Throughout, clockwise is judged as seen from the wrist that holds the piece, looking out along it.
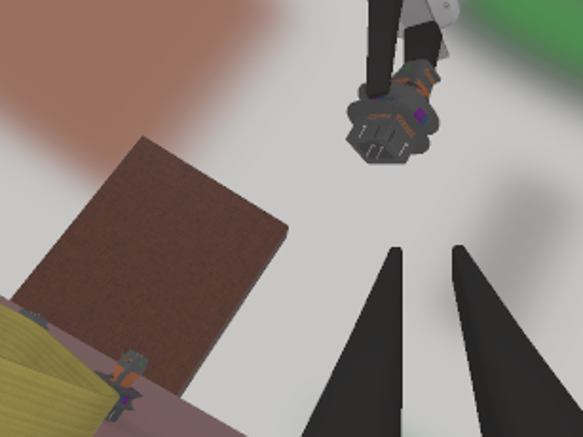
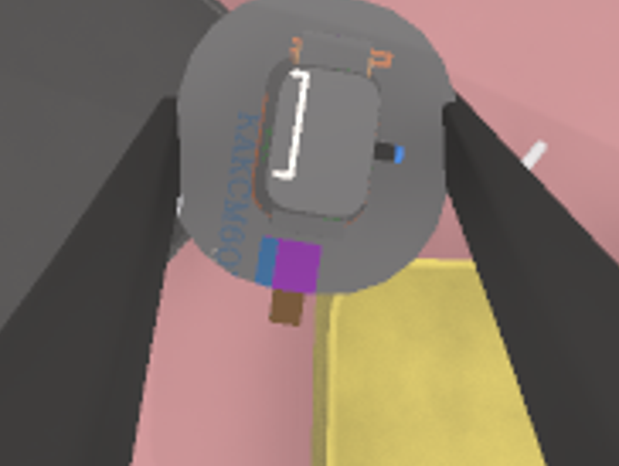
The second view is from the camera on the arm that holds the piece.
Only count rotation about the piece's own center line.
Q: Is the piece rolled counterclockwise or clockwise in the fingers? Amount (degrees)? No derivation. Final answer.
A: 10° clockwise

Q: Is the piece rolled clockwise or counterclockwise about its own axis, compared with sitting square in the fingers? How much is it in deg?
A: 10° clockwise

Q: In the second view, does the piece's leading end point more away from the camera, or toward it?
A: Away
